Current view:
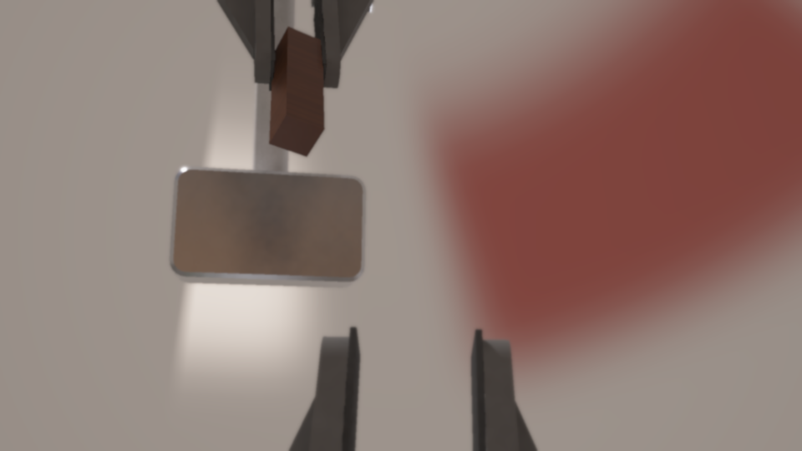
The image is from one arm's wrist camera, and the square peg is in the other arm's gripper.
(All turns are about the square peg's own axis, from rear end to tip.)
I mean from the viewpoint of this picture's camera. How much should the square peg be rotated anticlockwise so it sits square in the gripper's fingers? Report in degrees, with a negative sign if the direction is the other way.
20
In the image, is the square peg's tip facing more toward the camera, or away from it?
toward
